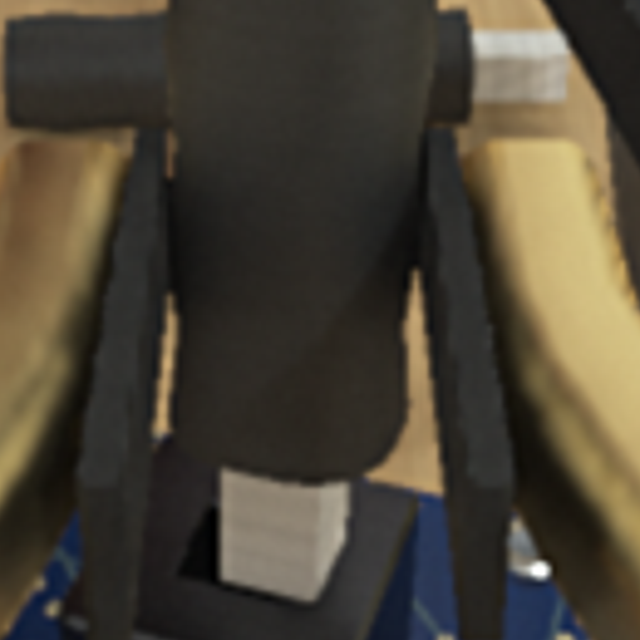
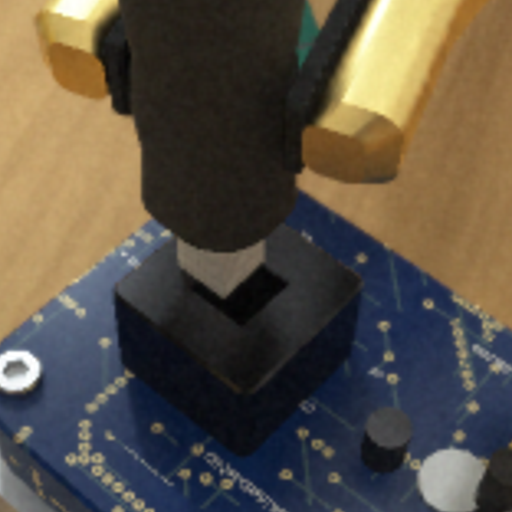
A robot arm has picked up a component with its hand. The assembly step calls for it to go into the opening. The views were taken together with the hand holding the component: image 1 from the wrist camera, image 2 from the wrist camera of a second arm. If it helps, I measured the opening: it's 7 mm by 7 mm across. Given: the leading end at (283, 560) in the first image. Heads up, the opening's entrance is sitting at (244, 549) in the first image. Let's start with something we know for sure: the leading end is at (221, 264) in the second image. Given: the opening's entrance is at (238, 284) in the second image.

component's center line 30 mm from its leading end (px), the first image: (297, 150)
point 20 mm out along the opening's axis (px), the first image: (243, 297)
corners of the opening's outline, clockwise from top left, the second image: (189, 286), (236, 246), (288, 282), (241, 325)
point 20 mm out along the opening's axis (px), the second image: (243, 148)
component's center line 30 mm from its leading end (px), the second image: (213, 49)
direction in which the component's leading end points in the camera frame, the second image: [0.03, 0.61, 0.79]
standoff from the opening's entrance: 0.3 mm
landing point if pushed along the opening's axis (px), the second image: (221, 266)
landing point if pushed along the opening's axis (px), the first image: (283, 564)
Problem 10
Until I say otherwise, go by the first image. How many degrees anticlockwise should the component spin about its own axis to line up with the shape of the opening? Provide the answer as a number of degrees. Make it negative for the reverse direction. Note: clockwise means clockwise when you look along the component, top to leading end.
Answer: 0
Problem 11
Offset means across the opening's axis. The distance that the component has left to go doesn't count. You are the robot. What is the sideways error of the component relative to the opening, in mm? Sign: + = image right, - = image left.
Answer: +2.5 mm
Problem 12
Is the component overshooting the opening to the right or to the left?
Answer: right
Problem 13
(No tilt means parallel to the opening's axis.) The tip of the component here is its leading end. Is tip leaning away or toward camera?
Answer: toward
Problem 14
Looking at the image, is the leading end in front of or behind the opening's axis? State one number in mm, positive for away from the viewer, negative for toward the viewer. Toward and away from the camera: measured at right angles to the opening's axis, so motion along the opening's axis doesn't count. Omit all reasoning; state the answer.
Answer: -1.4
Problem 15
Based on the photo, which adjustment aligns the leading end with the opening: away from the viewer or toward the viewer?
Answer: away
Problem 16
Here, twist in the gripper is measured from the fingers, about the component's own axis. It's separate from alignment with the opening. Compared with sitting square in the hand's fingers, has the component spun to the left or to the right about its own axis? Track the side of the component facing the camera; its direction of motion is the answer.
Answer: left
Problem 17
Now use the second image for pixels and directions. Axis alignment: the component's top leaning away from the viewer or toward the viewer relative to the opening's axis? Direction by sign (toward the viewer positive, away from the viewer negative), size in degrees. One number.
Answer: 2
